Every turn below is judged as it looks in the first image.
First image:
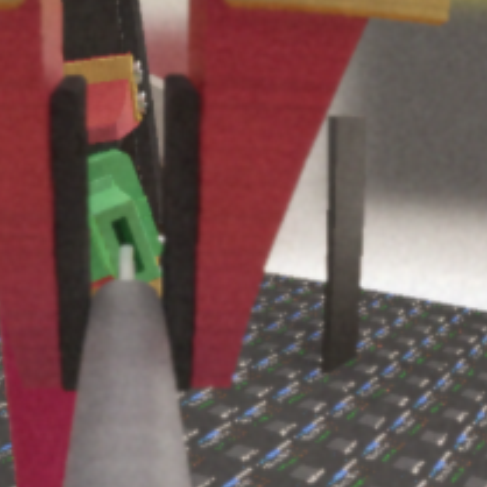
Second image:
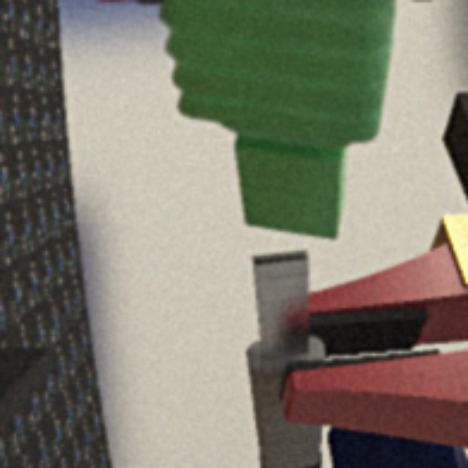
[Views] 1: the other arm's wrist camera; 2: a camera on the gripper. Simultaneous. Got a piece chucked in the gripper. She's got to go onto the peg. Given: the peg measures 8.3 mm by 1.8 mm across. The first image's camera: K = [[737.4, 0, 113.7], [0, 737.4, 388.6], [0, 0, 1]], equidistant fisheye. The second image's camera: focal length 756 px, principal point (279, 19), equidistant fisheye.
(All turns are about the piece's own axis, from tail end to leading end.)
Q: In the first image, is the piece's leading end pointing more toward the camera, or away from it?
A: Toward
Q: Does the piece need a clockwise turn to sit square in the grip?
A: Yes
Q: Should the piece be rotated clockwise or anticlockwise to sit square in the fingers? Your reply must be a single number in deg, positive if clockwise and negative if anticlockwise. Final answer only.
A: 13
